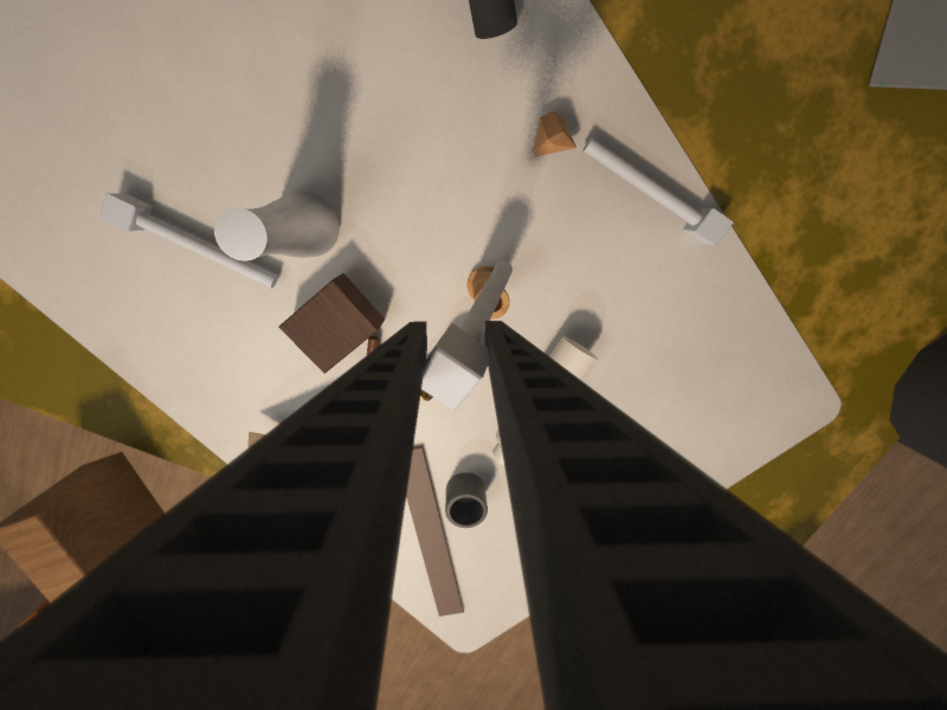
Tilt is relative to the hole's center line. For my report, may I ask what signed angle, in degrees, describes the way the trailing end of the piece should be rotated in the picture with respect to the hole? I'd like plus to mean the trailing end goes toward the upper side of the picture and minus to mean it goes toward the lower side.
+11°
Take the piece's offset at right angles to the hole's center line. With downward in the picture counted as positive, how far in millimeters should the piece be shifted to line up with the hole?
+14.1 mm
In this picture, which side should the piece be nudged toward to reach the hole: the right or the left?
It should be nudged toward the left.
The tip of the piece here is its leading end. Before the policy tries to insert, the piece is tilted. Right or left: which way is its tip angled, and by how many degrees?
Right, 16 degrees
